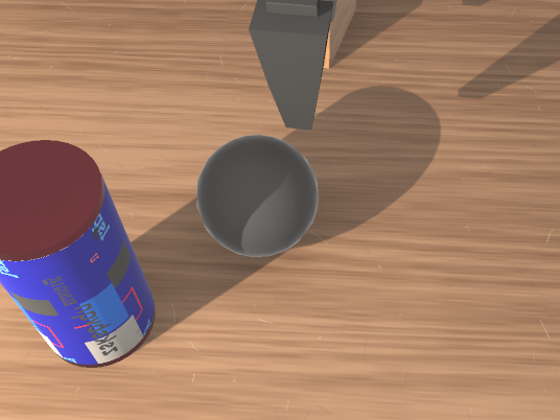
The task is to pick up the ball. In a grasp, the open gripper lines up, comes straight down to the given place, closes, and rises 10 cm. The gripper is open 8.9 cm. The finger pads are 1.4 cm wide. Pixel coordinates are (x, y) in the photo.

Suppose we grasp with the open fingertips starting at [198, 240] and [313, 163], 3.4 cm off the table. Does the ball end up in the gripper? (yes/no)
yes
